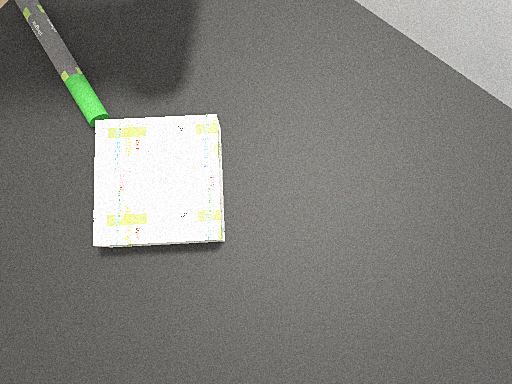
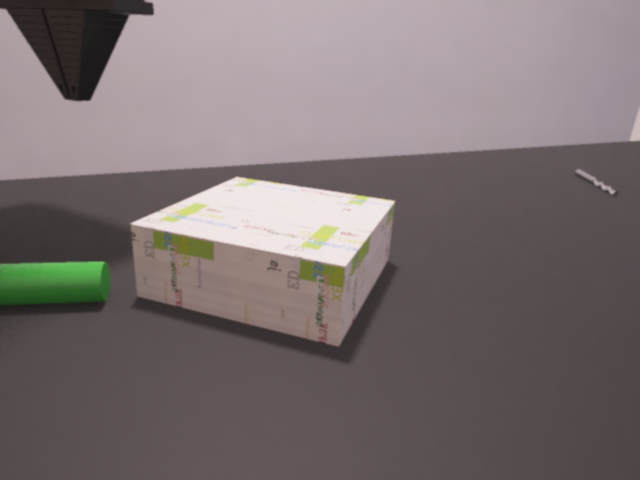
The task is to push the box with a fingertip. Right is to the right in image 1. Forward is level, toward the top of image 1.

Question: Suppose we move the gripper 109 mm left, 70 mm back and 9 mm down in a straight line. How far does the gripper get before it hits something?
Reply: All the way
